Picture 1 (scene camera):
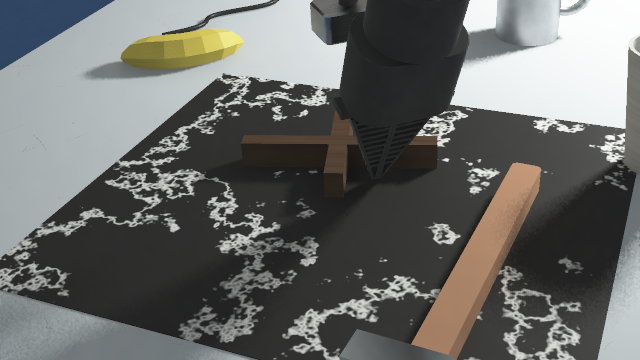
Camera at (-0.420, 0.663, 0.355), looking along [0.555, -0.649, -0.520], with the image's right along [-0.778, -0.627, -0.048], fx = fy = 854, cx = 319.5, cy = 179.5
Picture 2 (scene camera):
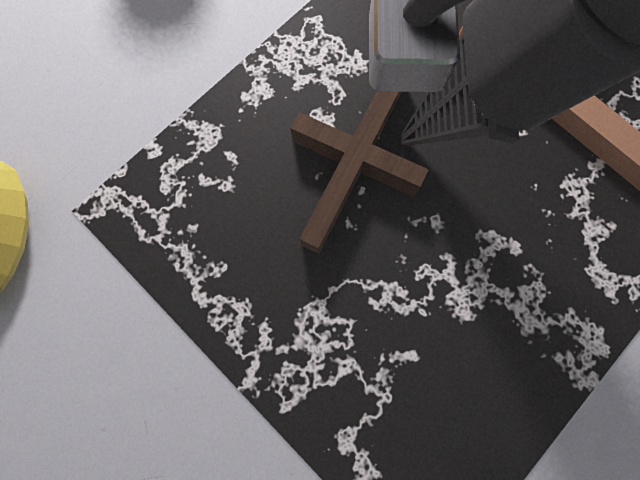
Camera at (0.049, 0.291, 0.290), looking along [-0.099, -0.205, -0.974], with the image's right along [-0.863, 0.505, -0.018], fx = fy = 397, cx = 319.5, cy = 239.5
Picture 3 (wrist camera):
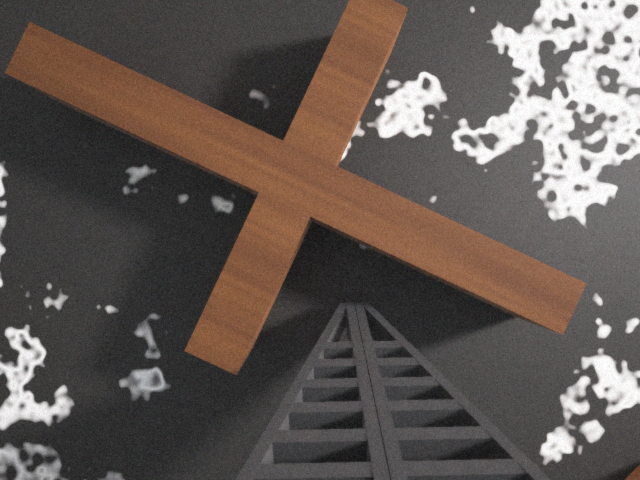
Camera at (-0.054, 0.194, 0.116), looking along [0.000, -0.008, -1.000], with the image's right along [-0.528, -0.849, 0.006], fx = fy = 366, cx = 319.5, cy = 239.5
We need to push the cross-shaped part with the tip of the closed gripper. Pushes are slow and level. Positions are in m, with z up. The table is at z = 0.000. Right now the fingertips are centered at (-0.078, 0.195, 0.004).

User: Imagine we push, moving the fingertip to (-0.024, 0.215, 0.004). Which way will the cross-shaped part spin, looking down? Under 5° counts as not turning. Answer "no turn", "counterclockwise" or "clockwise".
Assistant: clockwise
